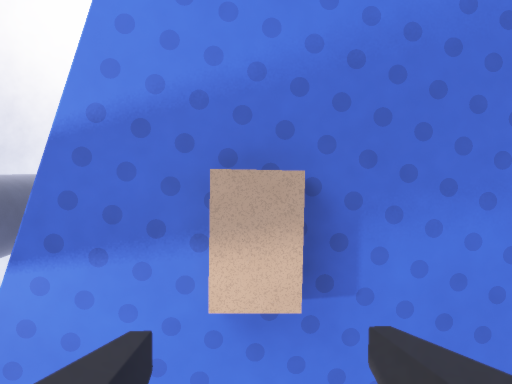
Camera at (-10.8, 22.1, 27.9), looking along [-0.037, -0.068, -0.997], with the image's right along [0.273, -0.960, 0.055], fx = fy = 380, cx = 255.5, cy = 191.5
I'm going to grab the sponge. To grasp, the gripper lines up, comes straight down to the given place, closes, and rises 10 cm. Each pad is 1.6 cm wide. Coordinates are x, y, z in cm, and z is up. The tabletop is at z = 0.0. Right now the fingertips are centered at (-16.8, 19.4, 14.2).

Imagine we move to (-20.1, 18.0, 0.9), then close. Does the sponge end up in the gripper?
Yes
